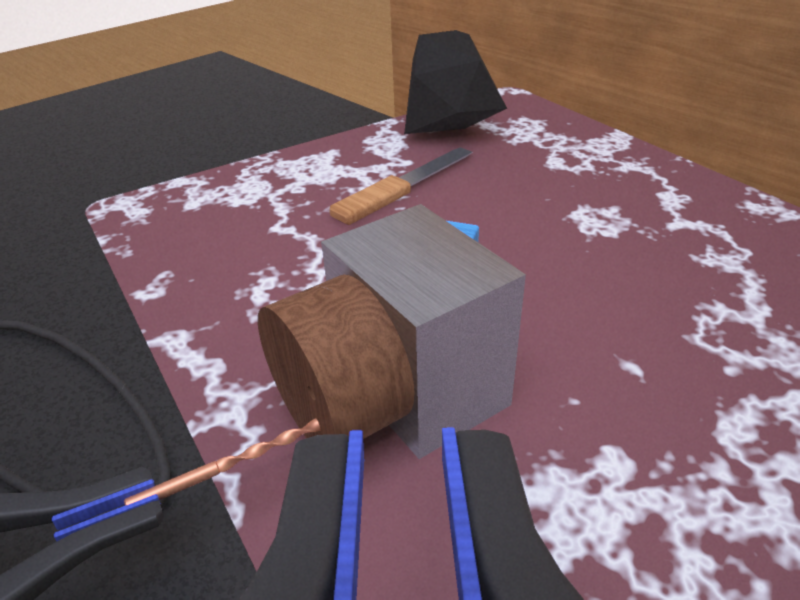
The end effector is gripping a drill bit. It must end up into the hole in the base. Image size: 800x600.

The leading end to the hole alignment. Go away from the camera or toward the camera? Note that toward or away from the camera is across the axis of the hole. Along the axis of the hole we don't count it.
Toward
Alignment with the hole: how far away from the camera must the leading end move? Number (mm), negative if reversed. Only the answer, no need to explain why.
-8.9
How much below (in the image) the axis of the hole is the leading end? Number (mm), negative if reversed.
10.6
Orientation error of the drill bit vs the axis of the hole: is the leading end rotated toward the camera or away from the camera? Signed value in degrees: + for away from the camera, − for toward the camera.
-3
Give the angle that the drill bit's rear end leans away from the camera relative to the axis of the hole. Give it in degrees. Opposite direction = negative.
3
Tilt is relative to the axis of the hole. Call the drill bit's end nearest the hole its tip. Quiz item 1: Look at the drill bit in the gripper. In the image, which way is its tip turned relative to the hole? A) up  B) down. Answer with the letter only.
B
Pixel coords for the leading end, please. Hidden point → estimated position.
(318, 424)
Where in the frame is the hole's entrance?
(311, 393)
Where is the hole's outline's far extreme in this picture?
(309, 394)
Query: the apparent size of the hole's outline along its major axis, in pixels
16 px
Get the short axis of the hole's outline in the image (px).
4 px
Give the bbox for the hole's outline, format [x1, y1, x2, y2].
[307, 385, 315, 400]
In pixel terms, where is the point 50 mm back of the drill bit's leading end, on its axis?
(175, 485)
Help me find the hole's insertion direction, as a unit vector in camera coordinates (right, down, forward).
[0.82, -0.37, 0.43]
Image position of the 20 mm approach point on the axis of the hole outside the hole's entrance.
(257, 419)
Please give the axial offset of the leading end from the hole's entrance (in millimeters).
0.3 mm
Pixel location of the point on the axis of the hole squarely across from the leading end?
(310, 393)
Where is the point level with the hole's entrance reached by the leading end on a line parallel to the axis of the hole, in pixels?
(319, 423)
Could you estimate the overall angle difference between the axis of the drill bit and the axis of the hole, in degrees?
5°
